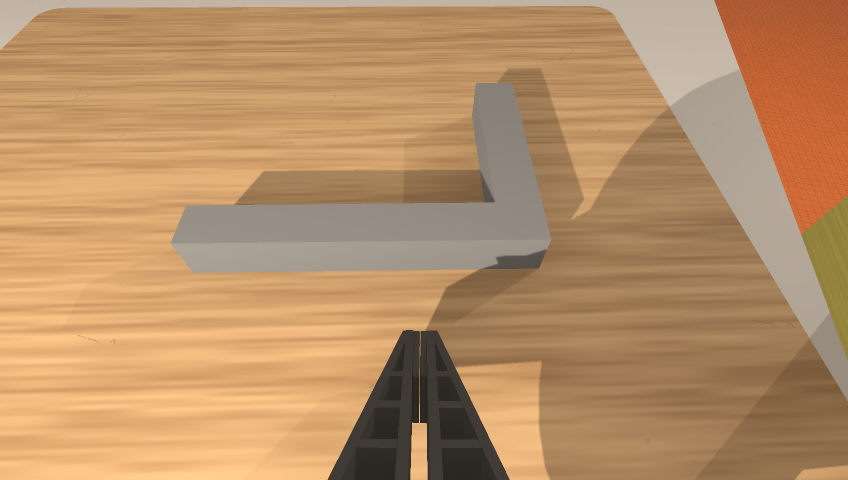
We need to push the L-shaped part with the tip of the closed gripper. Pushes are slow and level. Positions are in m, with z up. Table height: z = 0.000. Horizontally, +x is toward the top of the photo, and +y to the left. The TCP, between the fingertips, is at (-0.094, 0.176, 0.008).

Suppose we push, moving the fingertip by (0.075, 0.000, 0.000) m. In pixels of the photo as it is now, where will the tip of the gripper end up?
(421, 191)

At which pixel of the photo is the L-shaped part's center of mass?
(421, 202)

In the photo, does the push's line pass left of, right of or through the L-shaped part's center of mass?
Through it

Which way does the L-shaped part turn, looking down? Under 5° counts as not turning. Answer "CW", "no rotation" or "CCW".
no rotation

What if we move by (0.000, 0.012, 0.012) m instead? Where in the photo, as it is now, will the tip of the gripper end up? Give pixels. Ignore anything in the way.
(382, 337)

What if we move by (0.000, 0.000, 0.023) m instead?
(420, 322)

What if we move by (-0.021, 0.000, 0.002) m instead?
(419, 413)

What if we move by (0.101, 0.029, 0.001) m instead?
(360, 150)

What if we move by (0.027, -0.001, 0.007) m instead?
(421, 274)
